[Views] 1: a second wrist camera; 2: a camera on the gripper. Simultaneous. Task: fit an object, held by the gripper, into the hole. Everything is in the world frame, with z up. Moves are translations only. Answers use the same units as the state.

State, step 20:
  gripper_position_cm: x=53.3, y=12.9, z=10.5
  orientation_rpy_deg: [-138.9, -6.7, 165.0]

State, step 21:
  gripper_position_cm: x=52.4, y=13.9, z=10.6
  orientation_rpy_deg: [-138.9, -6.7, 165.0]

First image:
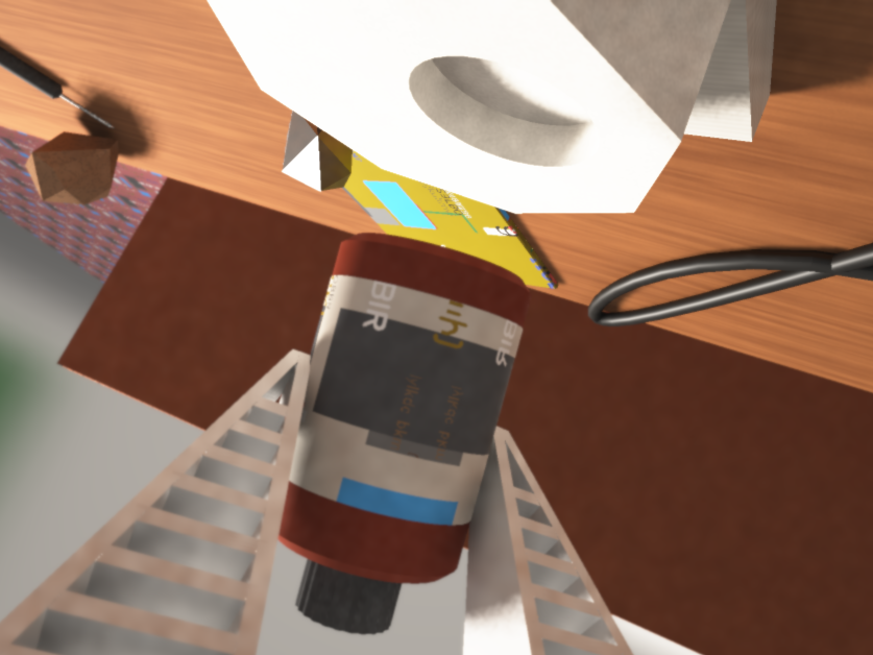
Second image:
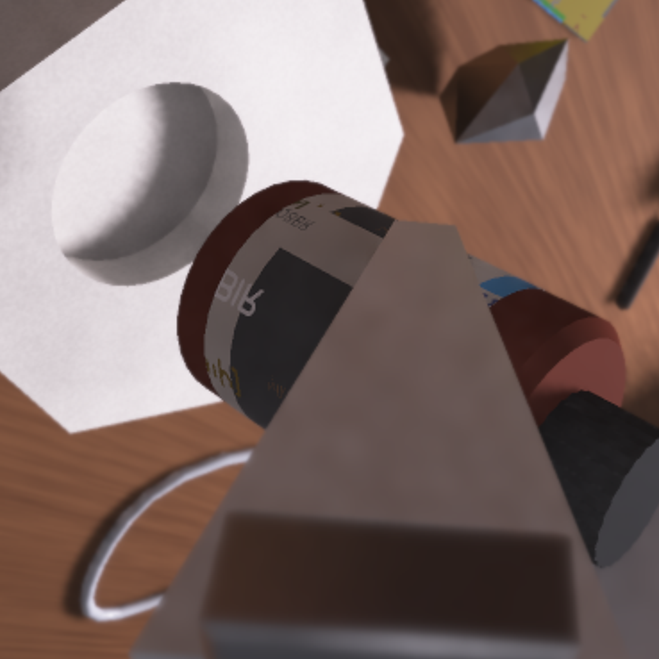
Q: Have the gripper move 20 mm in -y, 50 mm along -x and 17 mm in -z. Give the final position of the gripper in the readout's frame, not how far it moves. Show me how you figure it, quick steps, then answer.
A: Now at x=52.4, y=13.9, z=10.6
Move by x=-5.0, y=-2.0, z=-1.7
x: 52.4 - 5.0 = 47.4
y: 13.9 - 2.0 = 11.9
z: 10.6 - 1.7 = 8.9
Answer: x=47.4, y=11.9, z=8.9

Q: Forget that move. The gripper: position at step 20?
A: x=53.3, y=12.9, z=10.5
